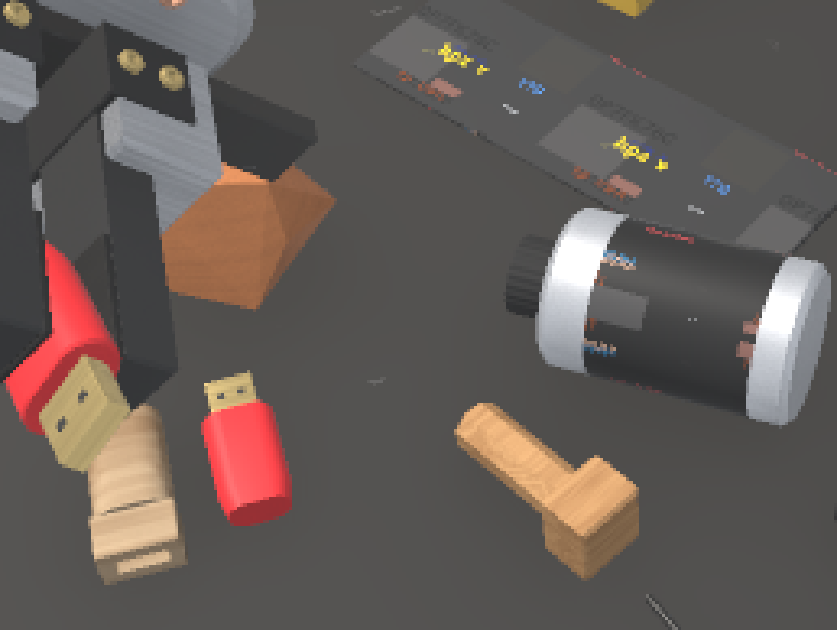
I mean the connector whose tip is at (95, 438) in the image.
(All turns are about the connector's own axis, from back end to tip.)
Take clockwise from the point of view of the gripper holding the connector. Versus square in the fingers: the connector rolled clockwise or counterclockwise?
Counterclockwise
